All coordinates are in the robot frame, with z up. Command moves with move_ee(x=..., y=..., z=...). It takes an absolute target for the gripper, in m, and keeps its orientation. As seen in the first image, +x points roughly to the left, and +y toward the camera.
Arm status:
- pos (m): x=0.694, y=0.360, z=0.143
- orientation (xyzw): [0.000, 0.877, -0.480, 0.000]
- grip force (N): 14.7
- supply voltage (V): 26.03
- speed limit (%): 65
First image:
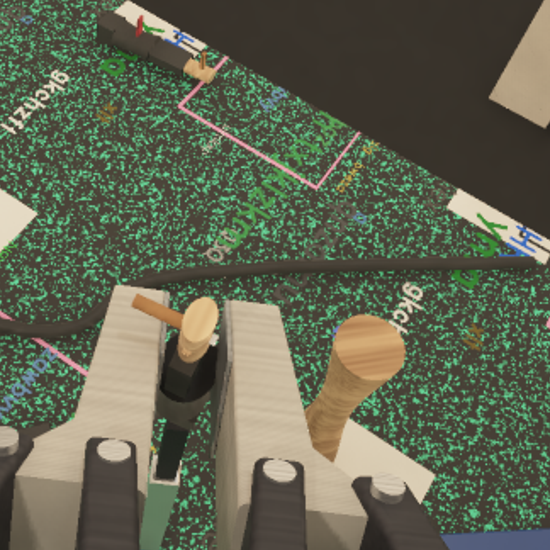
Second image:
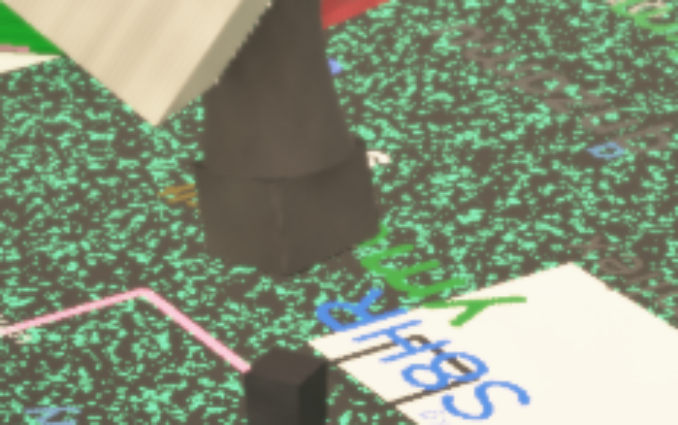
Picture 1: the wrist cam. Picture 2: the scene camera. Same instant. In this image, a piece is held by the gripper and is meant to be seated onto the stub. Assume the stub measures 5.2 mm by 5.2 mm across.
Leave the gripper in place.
move_ee(x=0.694, y=0.360, z=0.143)
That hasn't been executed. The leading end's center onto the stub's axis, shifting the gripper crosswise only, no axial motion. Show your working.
Now at x=0.694, y=0.360, z=0.143
Move by x=-0.001, y=0.000, z=0.000
x: 0.694 - 0.001 = 0.693
y: 0.360 + 0.000 = 0.360
z: 0.143 + 0.000 = 0.143
Final answer: move_ee(x=0.693, y=0.360, z=0.143)
